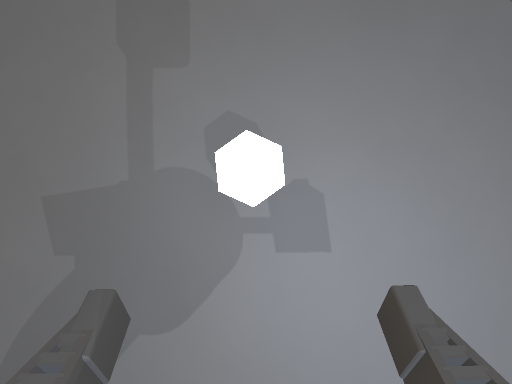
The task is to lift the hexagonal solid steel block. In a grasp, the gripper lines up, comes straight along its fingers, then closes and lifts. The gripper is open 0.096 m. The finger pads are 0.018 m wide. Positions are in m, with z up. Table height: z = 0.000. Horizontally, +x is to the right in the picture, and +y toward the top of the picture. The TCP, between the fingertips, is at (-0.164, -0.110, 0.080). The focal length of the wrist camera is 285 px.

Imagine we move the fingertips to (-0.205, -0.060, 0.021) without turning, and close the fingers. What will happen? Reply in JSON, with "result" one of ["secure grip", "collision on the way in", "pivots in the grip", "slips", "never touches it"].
{"result": "collision on the way in"}
